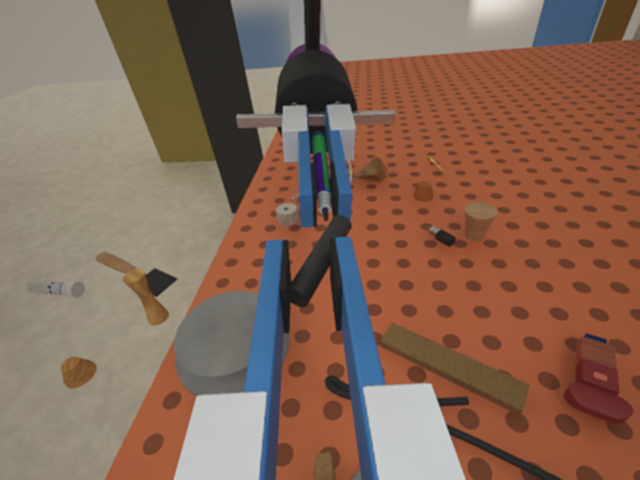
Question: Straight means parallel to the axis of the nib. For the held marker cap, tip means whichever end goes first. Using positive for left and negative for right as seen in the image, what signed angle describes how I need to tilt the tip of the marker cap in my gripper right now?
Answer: 27°
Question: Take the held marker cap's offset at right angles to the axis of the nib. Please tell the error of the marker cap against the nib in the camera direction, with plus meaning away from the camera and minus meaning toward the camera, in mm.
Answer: -7.3 mm
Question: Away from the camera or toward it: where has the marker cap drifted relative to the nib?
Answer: Toward it
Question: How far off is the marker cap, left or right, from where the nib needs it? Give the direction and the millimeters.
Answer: 8.0 mm right
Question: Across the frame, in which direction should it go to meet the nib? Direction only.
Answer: left
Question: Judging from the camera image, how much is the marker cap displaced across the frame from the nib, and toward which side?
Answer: 8.0 mm toward the right
